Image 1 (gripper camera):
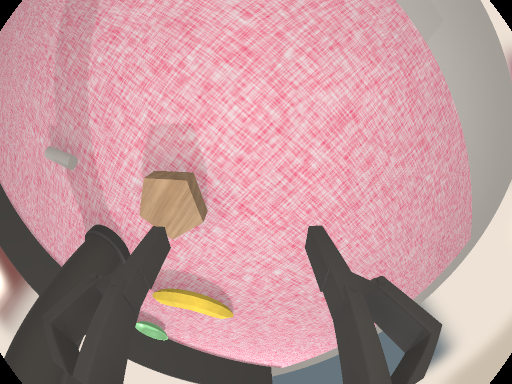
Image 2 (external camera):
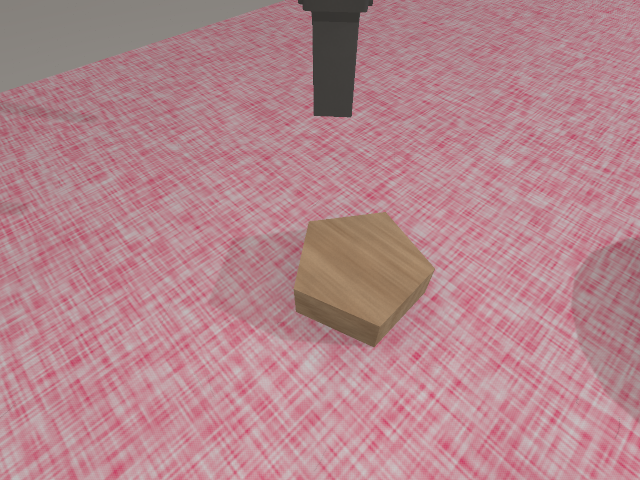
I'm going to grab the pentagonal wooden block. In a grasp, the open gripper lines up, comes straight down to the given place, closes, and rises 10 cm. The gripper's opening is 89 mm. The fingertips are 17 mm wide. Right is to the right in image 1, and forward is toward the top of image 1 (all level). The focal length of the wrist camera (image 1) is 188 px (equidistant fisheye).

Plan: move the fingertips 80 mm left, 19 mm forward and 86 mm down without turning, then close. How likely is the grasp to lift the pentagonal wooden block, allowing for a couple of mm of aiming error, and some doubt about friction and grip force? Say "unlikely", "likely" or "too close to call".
too close to call
